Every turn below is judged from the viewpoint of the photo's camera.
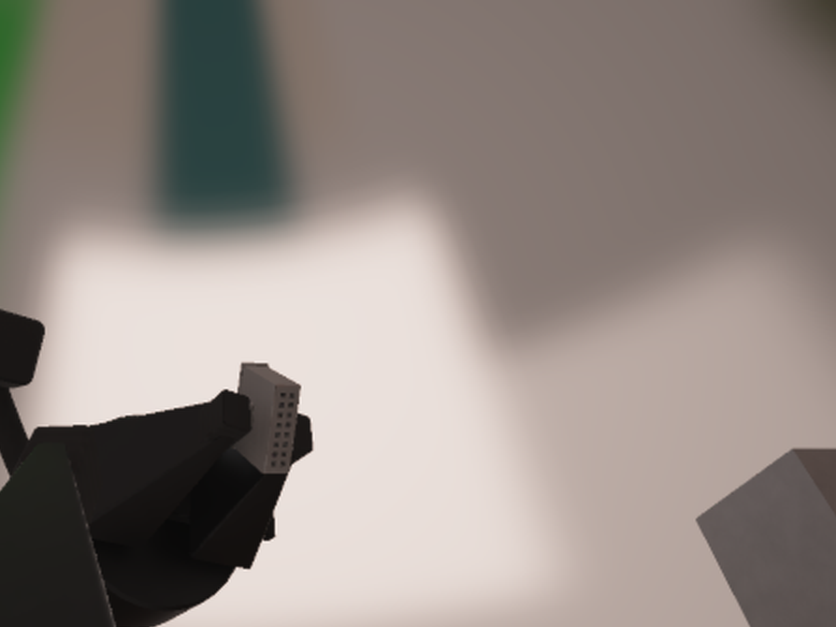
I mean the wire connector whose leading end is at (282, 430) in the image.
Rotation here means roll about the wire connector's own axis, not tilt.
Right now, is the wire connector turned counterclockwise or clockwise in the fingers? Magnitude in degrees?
16° counterclockwise

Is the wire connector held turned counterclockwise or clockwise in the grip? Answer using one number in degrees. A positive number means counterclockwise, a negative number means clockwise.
16
